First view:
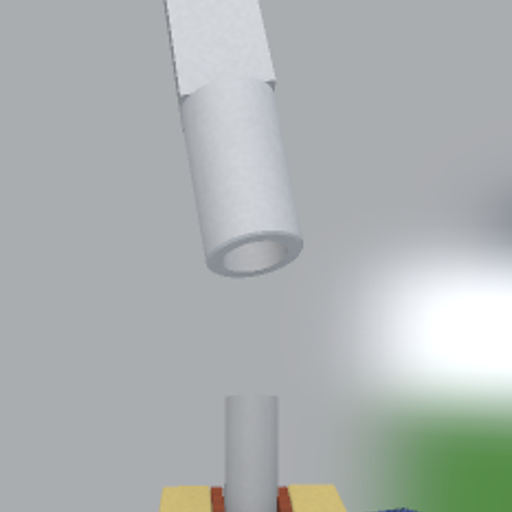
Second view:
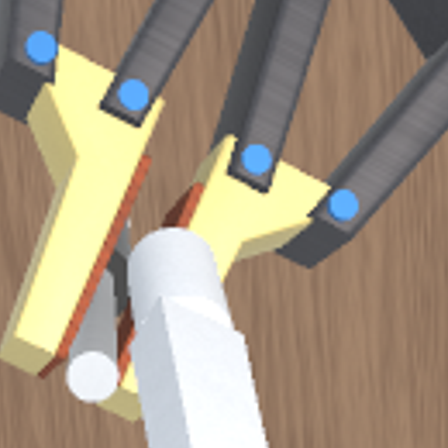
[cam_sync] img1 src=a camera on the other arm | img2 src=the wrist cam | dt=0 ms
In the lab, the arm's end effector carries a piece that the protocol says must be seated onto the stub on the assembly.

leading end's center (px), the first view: (254, 256)
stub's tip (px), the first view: (251, 397)
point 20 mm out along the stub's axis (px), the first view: (252, 250)
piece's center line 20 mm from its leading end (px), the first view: (227, 104)
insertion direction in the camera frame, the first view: [-0.01, 1.00, -0.01]
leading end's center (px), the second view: (171, 269)
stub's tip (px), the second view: (92, 377)
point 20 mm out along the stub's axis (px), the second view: (92, 415)
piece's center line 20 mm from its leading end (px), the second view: (186, 341)
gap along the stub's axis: 14.2 mm
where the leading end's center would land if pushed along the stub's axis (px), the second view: (167, 250)
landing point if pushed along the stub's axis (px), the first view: (254, 378)

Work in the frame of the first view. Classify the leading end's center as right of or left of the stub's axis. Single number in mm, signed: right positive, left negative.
0.3

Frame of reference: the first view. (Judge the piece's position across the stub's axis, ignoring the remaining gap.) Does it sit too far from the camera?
No.

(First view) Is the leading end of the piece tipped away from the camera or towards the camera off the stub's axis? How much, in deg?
11° towards

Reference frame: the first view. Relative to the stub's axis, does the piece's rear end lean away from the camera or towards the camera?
away

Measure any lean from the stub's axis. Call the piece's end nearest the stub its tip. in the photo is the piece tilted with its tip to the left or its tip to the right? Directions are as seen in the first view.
right

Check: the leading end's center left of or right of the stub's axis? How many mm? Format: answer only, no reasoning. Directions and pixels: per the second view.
10.2 mm right

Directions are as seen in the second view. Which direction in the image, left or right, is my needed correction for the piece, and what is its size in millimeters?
Left, 10.2 mm

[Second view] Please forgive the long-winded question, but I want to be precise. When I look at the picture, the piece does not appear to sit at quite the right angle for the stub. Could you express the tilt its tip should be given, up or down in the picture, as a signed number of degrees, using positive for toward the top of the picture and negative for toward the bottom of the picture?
-14°

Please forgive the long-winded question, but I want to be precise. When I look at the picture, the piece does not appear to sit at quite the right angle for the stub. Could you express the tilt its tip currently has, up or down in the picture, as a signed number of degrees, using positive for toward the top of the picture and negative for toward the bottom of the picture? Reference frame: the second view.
+14°
